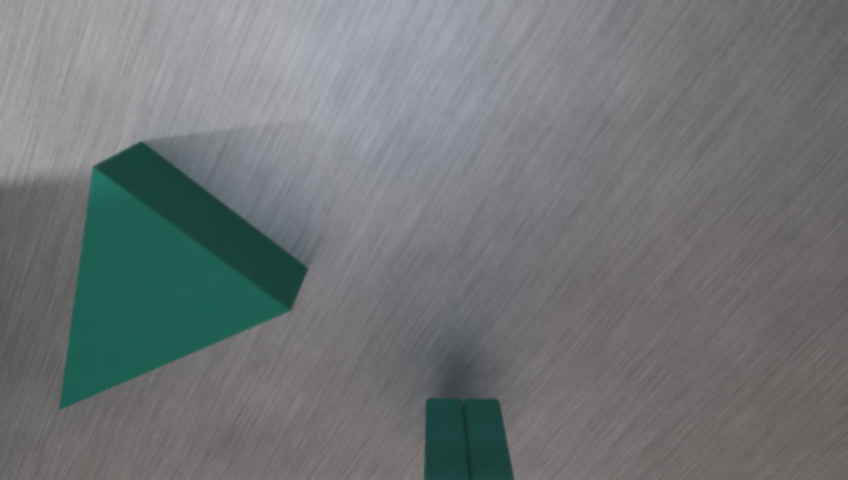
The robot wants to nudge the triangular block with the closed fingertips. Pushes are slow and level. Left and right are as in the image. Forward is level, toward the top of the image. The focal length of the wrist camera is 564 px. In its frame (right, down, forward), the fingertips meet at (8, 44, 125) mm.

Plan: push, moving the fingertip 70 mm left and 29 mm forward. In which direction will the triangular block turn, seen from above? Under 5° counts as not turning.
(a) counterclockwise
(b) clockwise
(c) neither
b

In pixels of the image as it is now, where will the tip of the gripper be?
(117, 328)

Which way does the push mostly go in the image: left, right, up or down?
left
